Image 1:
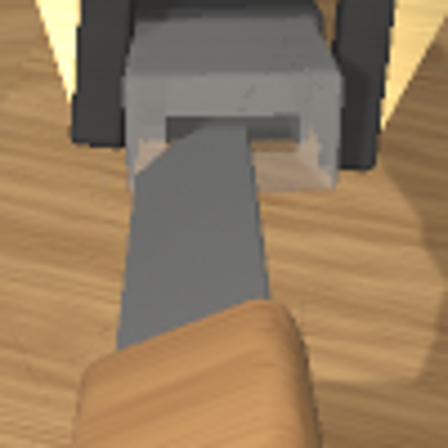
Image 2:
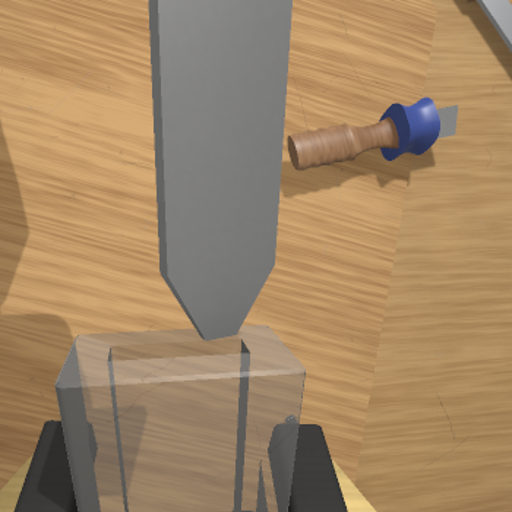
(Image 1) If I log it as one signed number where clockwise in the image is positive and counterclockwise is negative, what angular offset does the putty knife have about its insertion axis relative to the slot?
-22°

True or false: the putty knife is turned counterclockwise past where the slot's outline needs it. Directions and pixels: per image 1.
True

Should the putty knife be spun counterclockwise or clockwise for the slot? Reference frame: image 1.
Clockwise

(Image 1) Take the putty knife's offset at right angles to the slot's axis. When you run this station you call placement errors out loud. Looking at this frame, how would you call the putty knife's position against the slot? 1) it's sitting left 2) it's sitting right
1

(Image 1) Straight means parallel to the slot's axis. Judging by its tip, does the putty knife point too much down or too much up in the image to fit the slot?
up
